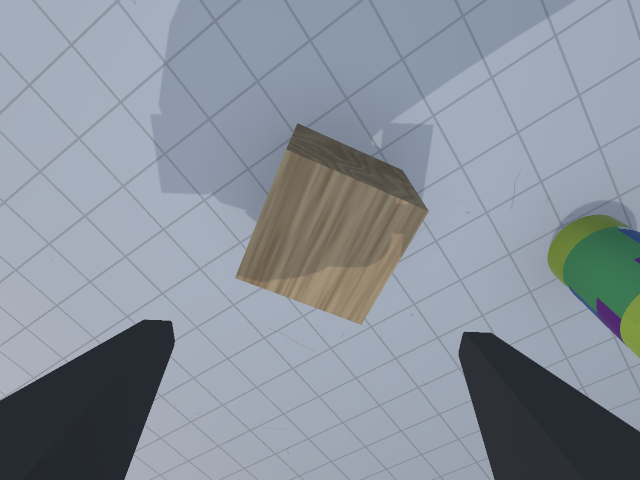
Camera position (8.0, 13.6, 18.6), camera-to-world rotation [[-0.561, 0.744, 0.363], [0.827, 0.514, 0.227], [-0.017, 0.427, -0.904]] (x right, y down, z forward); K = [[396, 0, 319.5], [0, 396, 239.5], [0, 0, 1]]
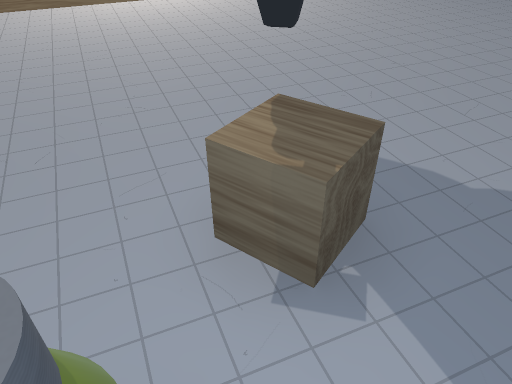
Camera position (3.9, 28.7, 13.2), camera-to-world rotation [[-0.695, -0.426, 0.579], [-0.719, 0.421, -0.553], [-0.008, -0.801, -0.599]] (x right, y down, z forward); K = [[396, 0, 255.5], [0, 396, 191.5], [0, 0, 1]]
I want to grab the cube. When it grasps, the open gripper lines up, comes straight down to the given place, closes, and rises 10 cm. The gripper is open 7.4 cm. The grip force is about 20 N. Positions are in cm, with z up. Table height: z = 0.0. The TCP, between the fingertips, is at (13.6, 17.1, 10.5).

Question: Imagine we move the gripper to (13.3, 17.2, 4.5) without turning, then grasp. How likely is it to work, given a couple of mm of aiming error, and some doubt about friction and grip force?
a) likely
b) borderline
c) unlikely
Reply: a
